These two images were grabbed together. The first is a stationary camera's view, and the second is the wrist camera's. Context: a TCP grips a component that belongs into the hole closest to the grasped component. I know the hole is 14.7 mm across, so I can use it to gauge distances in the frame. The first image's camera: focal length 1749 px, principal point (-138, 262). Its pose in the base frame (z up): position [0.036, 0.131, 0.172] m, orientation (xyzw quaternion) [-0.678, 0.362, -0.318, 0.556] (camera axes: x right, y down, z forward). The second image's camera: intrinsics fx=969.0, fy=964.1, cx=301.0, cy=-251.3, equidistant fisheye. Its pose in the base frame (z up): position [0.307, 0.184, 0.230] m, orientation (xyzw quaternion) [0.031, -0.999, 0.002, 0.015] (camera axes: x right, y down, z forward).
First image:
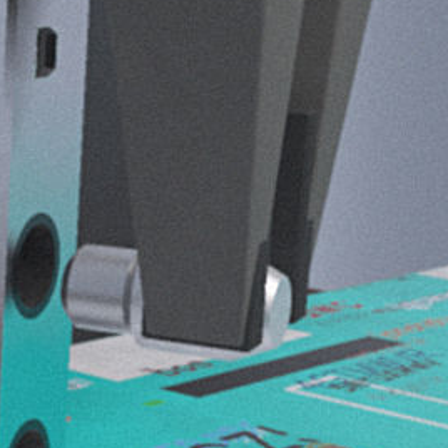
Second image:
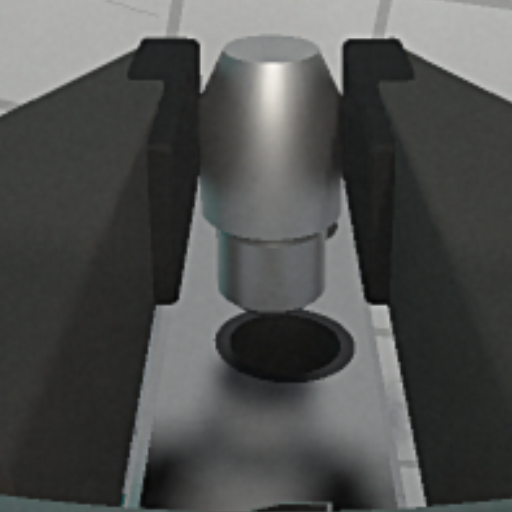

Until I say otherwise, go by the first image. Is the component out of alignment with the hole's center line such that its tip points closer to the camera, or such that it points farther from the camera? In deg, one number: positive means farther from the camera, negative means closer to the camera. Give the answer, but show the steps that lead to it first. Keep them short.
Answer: If it were straight, the component would be seen about 65° from end-on
It's seen about 69° from end-on
Its back end leans 69 - 65 = 4° farther from the camera, so its tip points closer to the camera
So: -4
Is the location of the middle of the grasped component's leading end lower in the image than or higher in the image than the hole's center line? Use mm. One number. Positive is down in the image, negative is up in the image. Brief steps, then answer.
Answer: Tip at (71, 284), hole at (36, 266)
Gap along the axis ≈ 5.9 mm
Pushed straight in, it lands at (40, 279)
Its miss has a component of 13.2 px down in the image
Scale that way ≈ 5.83 px/mm
Offset = 13.2 / 5.83 = 2.3 mm
So: 2.3
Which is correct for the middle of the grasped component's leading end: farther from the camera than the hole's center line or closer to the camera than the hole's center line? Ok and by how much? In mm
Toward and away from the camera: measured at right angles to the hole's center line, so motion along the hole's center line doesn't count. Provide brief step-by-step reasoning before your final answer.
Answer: The first image: tip at (71, 284), hole at (36, 266)
The second image: tip at (271, 297), hole at (285, 343)
Let g be the gap along the axis, d the offset away from the first image's camera, and s the offset downward in the first image
s ≈ 2.3 mm
In the first image it looks 6.4 mm out along the axis: 0.9 g + 0.44 d = 6.4
In the second image it looks -2.2 mm across the axis (right is positive): -0.99 d + 0.15 s = -2.2
Solving: g = 5.9 mm, d = 2.6 mm
So: 2.6 mm farther
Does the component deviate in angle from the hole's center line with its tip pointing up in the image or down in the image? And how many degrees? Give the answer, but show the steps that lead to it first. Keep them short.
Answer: Tip at (71, 284)
30 mm back along its center line: (243, 307)
If it were straight, that would be at (240, 308)
The difference has a component of 1.3 px up in the image
At about 6.18 px/mm, that's 1.3 / 6.18 = 0.2 mm
Its back end leans asin(0.2 / 30) = 0° that way
So: 0°
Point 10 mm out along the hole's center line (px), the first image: (89, 273)
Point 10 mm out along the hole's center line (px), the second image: (289, 282)
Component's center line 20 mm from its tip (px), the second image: (271, 166)
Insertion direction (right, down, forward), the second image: [-0.06, 1.00, 0.00]
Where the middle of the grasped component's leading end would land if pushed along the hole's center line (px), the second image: (269, 331)
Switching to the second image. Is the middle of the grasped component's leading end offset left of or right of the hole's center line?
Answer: Left
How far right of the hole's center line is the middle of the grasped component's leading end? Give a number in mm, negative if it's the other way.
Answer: -2.2
